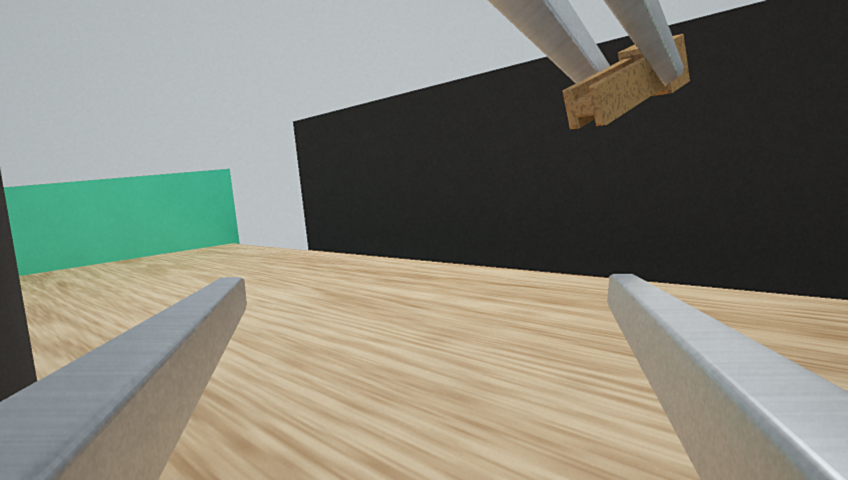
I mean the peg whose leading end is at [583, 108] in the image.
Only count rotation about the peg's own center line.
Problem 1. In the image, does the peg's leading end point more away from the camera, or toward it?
Toward
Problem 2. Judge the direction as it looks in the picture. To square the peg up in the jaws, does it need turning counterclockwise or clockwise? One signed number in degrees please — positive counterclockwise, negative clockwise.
25
